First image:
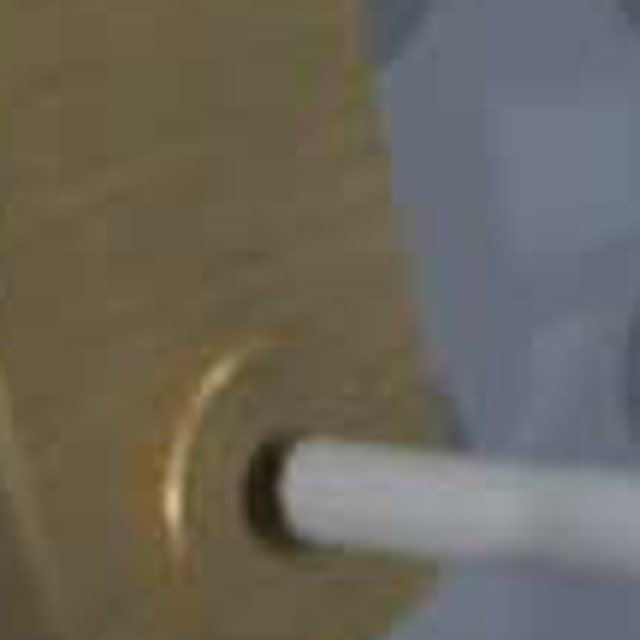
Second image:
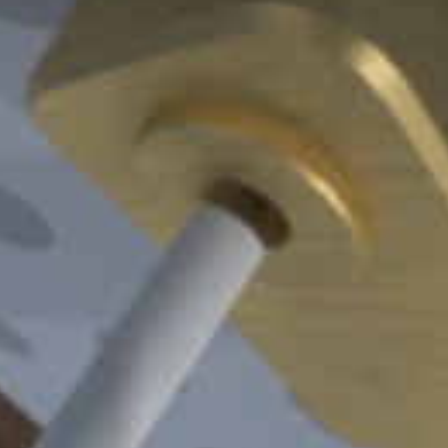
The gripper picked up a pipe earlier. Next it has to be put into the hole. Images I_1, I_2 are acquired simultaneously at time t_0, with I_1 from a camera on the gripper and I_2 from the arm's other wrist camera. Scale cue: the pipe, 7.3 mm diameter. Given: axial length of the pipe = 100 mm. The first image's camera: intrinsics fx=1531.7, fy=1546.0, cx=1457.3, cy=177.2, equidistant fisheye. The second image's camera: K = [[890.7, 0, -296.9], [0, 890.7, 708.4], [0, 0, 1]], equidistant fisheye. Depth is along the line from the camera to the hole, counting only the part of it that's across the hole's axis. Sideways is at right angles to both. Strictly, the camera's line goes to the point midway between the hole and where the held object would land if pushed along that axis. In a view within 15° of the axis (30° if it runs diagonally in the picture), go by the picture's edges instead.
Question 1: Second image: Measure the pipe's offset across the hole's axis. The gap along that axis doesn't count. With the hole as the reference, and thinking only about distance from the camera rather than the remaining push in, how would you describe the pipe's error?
Further from the camera than the target
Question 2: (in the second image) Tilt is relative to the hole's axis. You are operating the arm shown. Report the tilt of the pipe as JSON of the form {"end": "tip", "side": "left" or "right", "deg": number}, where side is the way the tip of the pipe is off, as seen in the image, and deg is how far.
{"end": "tip", "side": "right", "deg": 6}
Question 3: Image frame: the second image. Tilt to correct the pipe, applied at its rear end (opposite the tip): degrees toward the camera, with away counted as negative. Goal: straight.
6°
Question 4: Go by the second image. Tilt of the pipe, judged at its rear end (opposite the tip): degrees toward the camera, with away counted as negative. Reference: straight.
-6°
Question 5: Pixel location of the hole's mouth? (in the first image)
(287, 494)
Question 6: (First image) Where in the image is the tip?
(313, 488)
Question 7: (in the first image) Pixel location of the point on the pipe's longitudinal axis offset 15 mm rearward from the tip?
(470, 509)
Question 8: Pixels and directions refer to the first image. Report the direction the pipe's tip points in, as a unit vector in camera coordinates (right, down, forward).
[-1.00, -0.02, -0.03]
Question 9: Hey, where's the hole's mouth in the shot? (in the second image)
(243, 214)
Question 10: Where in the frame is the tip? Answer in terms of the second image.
(227, 230)
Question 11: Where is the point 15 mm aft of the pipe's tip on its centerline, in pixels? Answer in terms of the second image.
(143, 360)
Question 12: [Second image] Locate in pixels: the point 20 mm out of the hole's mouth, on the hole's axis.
(154, 397)
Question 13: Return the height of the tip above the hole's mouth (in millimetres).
1.8
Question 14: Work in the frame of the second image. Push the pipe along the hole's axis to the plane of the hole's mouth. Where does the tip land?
(234, 216)
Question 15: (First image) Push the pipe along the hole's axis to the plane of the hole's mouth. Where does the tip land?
(298, 485)
